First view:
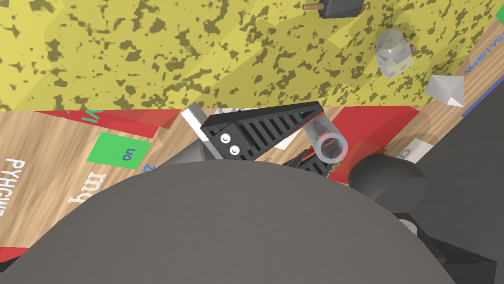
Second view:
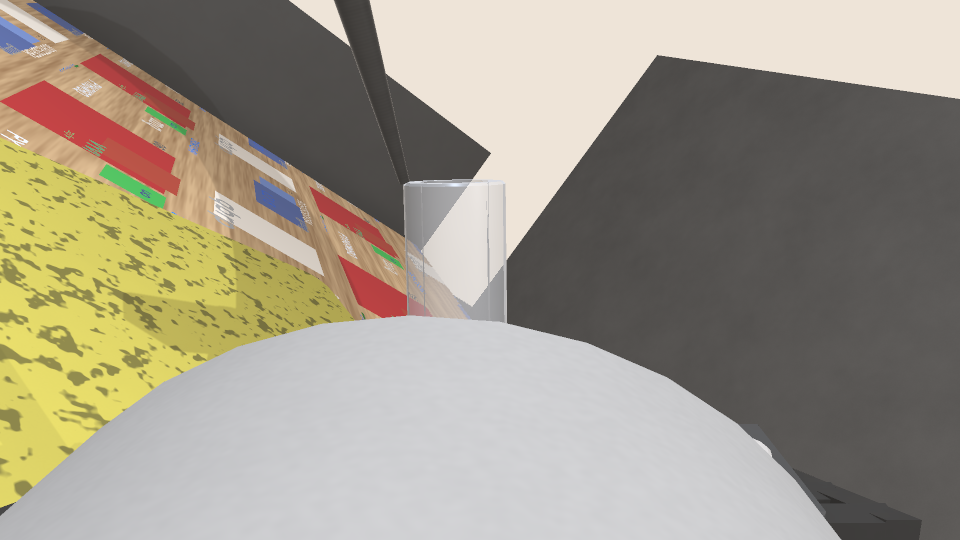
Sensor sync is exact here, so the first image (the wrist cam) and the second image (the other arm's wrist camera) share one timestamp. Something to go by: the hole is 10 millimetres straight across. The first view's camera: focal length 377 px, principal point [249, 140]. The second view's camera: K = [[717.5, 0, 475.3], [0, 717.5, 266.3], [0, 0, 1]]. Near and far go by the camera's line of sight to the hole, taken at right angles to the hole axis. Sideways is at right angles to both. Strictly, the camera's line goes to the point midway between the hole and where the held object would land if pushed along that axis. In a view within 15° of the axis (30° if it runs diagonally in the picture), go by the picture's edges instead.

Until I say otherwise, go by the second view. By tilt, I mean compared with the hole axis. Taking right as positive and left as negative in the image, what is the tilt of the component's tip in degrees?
13°
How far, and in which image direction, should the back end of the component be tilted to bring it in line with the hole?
13° to the right
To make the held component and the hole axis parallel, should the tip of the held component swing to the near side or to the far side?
near side
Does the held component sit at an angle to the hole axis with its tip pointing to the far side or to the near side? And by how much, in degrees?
16° to the far side
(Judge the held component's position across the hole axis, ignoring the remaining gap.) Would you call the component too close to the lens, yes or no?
Yes
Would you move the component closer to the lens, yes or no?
No
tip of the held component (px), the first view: [306, 150]
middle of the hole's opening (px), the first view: [331, 148]
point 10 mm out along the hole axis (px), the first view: [336, 154]
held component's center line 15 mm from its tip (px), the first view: [297, 160]
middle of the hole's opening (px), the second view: [454, 181]
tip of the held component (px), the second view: [404, 182]
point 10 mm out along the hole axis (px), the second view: [452, 112]
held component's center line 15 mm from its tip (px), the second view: [372, 71]
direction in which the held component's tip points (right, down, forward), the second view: [0.22, 0.87, 0.43]
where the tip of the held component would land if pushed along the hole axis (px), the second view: [404, 185]
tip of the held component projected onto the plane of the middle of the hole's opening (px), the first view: [306, 149]
